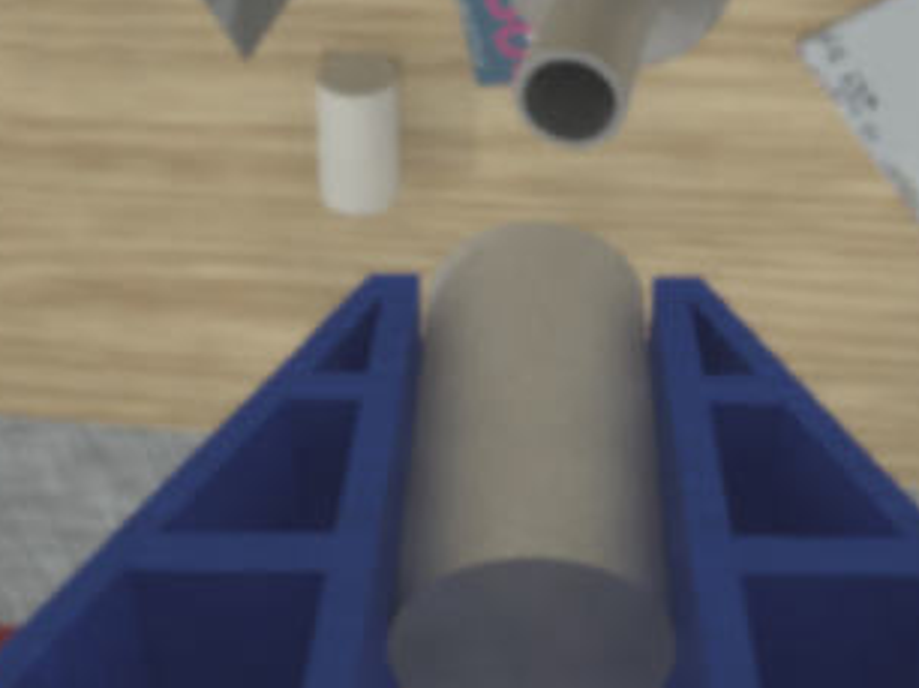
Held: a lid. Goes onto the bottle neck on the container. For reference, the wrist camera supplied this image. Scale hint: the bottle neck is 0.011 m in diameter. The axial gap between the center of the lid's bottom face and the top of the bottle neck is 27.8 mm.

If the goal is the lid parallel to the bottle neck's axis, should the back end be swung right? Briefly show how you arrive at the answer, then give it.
Leading end at (535, 304)
20 mm back along its center line: (533, 524)
If it were straight, that would be at (468, 517)
The difference has a component of 63.7 px right
At about 16.16 px/mm, that's 63.7 / 16.16 = 3.9 mm
Its back end leans asin(3.9 / 20) = 11° that way, so its leading end points left
=> No
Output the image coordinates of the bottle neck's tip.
(569, 100)
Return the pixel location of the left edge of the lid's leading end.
(430, 283)
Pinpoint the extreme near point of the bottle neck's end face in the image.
(584, 53)
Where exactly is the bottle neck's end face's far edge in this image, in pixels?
(554, 145)
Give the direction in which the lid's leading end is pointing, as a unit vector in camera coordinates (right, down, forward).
[-0.01, -0.51, 0.86]
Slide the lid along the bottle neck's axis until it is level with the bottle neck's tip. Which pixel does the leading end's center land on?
(598, 106)
